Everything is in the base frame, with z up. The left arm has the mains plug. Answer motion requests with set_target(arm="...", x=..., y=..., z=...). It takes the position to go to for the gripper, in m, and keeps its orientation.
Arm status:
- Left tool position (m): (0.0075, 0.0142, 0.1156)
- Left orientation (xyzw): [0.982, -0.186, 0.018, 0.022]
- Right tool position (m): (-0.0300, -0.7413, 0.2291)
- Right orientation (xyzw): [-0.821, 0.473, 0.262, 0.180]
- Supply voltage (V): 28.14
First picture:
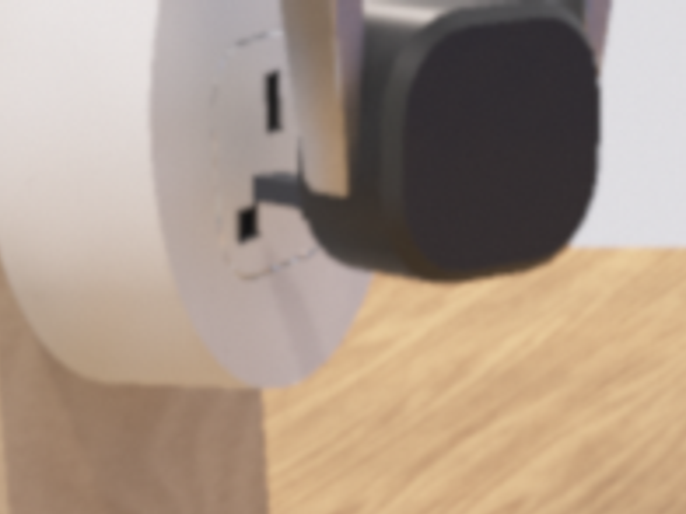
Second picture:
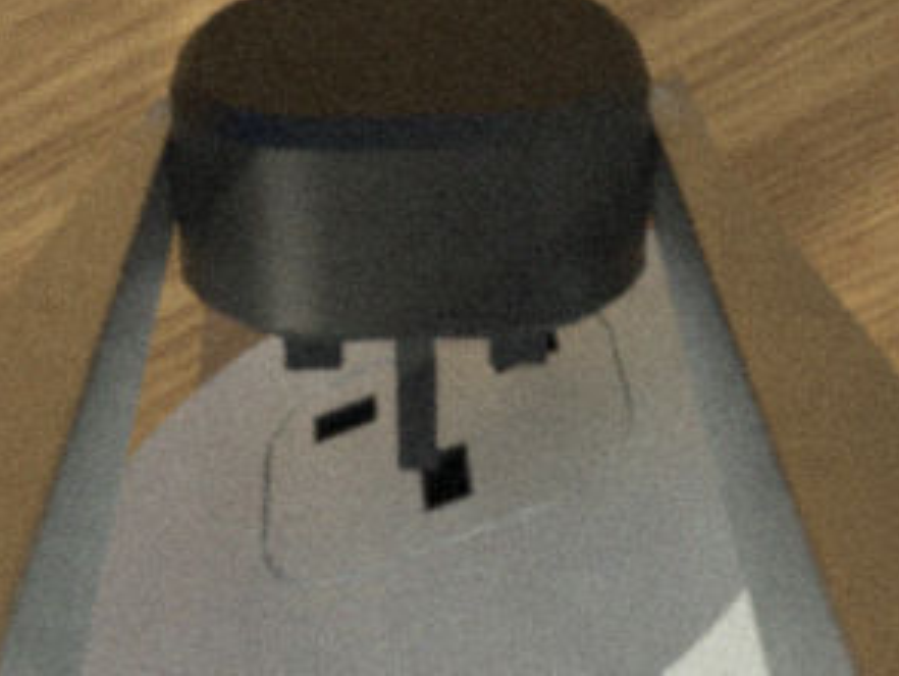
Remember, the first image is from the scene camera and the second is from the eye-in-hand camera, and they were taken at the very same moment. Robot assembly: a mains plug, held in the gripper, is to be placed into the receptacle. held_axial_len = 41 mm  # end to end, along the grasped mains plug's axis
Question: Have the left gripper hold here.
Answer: set_target(arm="left", x=0.0075, y=0.0142, z=0.1156)
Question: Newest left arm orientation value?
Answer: [0.982, -0.186, 0.018, 0.022]
